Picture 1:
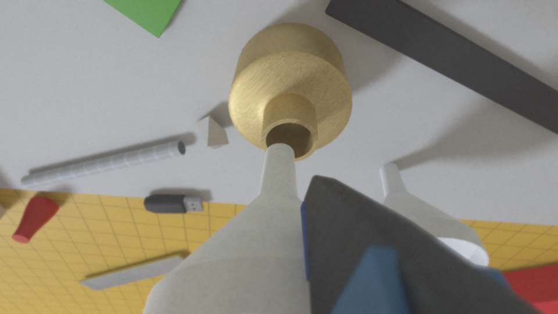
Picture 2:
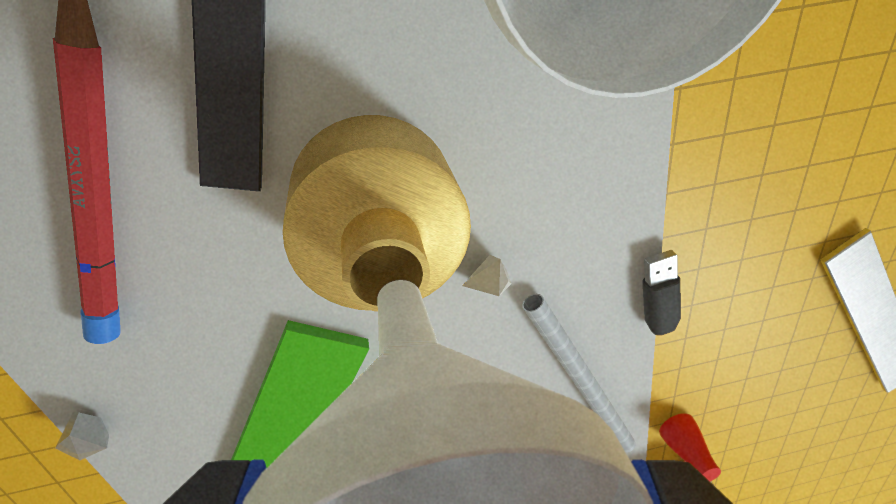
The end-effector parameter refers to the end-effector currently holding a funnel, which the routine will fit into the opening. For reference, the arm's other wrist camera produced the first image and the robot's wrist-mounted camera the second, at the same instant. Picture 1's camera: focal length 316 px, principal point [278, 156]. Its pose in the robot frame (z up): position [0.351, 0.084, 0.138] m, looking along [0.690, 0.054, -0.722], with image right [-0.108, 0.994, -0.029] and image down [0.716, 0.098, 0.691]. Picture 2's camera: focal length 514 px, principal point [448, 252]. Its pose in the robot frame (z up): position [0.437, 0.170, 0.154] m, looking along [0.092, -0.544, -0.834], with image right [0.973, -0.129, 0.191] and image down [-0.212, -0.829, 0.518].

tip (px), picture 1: [279, 153]
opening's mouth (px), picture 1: [289, 141]
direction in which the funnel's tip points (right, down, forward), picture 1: [0.03, -0.69, 0.72]
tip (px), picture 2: [399, 297]
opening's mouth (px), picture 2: [386, 277]
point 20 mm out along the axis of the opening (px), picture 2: [394, 326]
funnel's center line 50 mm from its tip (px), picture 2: [431, 470]
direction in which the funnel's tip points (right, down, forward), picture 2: [-0.19, -0.52, 0.83]
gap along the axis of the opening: 5 mm
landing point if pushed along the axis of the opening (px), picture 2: [396, 286]
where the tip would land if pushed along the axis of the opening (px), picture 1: [280, 144]
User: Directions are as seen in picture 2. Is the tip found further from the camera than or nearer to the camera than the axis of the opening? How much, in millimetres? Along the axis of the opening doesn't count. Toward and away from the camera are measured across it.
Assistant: further, 3 mm
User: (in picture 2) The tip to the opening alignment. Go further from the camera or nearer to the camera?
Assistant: nearer
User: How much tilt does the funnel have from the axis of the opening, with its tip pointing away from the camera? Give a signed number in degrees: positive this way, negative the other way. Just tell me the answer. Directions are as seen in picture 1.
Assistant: 0
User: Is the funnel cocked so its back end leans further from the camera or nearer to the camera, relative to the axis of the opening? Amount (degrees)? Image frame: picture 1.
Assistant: 0 degrees
